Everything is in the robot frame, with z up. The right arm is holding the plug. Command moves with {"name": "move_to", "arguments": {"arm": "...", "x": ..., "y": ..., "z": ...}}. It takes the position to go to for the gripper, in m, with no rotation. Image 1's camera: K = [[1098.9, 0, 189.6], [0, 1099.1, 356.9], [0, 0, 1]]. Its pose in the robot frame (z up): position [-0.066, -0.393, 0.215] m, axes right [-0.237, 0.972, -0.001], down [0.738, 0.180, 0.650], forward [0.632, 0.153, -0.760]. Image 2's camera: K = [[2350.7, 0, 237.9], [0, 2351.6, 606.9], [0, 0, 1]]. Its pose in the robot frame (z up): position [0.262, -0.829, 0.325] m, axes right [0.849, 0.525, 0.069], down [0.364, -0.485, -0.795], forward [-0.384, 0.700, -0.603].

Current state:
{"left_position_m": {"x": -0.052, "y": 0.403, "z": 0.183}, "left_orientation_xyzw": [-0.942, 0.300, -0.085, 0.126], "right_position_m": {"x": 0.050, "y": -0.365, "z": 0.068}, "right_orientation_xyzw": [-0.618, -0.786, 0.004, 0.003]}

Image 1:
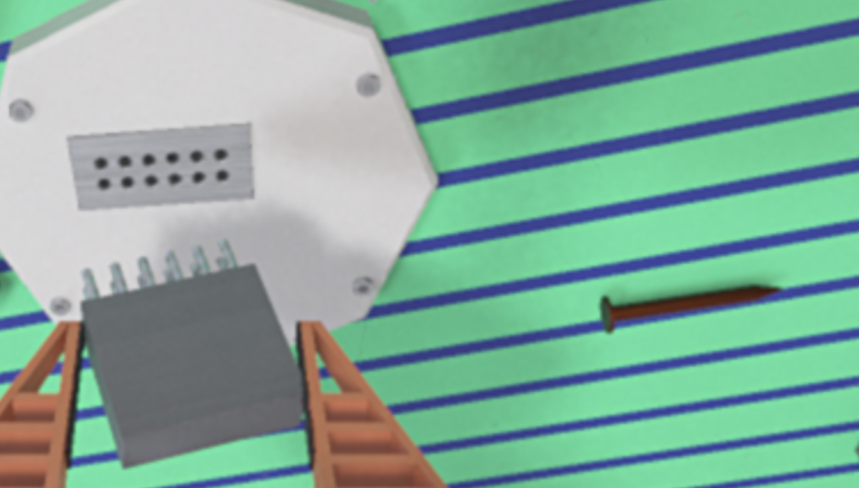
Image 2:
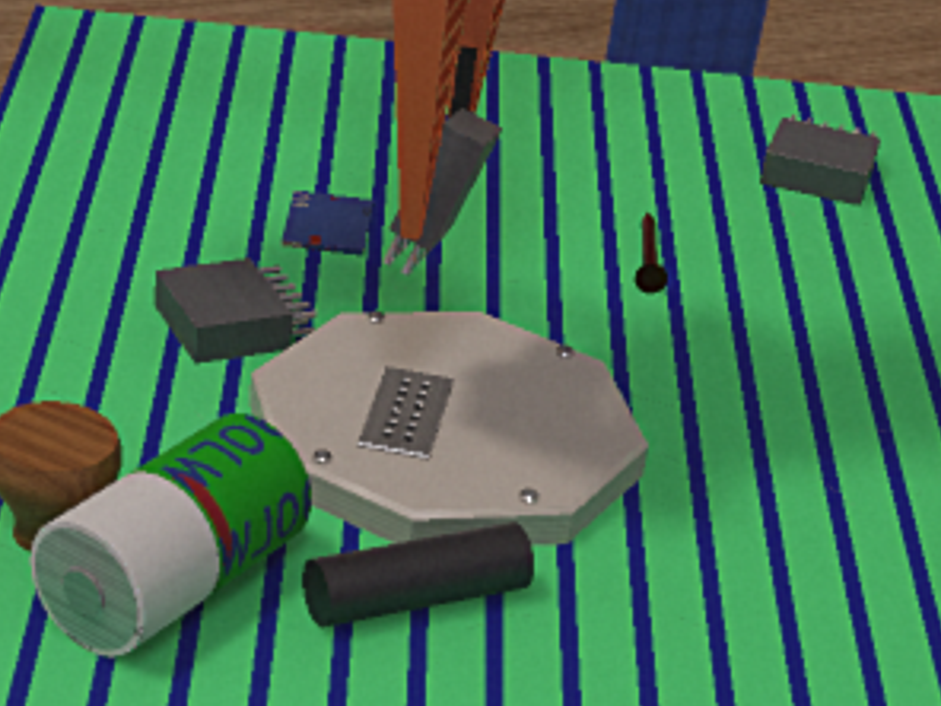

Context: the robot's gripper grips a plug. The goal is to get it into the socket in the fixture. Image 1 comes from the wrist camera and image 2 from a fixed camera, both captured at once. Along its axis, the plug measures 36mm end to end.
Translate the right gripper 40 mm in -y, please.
{"name": "move_to", "arguments": {"arm": "right", "x": 0.050, "y": -0.405, "z": 0.068}}
